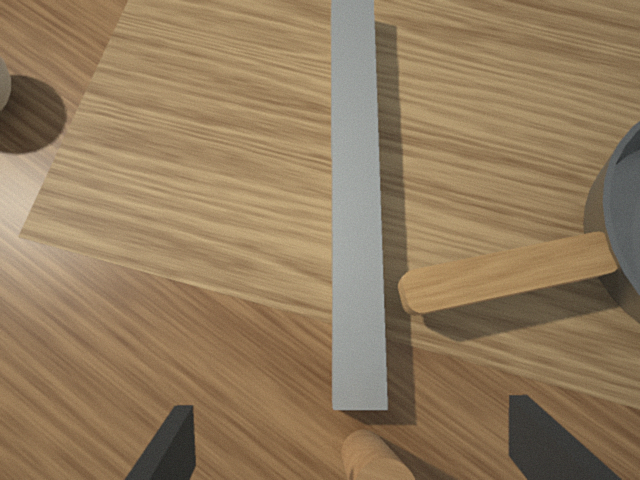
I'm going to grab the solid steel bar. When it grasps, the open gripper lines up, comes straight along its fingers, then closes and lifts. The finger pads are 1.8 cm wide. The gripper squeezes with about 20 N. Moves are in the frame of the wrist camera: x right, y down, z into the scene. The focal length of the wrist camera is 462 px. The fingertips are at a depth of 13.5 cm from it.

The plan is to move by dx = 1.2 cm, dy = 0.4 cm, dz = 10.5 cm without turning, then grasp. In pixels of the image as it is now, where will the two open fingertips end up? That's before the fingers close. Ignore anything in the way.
[272, 355] and [448, 350]

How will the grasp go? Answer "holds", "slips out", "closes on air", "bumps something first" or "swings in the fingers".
swings in the fingers

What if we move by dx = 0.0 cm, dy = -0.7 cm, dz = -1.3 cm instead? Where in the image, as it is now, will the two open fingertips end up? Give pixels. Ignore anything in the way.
[182, 429] and [527, 418]

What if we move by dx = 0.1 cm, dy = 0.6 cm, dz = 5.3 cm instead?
[233, 393] and [456, 386]

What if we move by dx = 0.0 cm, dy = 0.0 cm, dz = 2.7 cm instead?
[216, 400] and [475, 392]

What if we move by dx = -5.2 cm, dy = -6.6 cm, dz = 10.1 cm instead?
[145, 220] and [324, 216]
